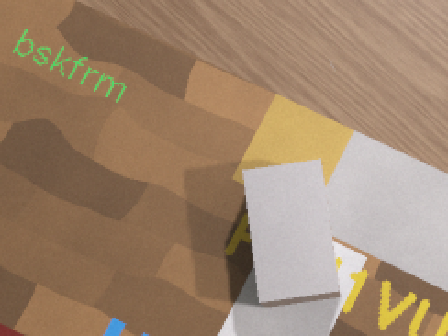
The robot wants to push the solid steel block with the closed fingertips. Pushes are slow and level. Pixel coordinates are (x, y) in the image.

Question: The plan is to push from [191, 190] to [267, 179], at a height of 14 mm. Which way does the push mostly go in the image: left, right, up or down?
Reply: right

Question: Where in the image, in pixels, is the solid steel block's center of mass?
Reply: [292, 235]

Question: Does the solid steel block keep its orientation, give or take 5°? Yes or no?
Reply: No
